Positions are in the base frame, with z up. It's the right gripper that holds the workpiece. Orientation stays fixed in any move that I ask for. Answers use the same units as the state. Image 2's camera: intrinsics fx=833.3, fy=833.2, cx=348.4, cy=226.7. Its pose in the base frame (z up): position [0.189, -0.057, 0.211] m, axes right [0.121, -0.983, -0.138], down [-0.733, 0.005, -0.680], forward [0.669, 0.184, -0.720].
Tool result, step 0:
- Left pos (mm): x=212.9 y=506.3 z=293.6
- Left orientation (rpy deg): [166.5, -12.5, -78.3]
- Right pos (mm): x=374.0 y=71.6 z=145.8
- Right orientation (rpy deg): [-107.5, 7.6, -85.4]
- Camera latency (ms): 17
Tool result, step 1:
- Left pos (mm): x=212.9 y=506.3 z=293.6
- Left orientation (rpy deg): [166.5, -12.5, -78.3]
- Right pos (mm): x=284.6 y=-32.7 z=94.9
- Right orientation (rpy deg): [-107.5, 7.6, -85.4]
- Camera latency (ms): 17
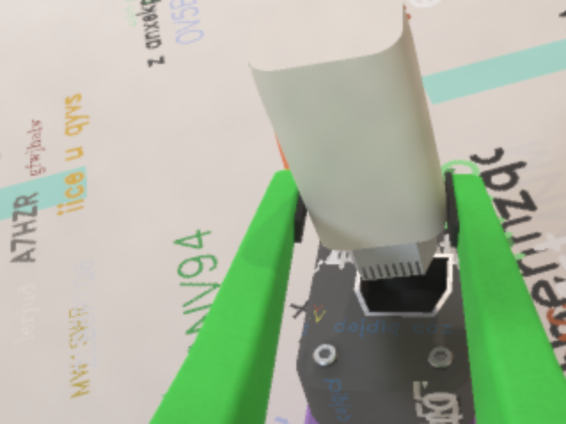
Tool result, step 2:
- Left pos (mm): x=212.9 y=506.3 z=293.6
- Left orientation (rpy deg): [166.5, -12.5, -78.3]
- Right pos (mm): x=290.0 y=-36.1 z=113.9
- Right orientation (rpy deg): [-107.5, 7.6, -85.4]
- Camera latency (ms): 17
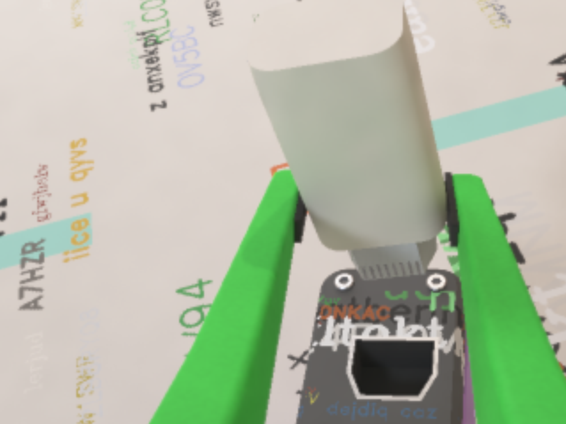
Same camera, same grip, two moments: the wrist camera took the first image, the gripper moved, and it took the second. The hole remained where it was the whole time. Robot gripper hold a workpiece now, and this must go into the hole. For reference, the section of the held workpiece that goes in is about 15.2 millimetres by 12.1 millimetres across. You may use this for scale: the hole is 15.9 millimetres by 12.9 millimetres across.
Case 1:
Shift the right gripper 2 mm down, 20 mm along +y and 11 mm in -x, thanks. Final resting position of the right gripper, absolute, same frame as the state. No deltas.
x=279.0 y=-16.1 z=111.9

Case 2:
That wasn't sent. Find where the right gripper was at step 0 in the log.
x=374.0 y=71.6 z=145.8

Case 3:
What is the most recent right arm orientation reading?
[-107.5, 7.6, -85.4]
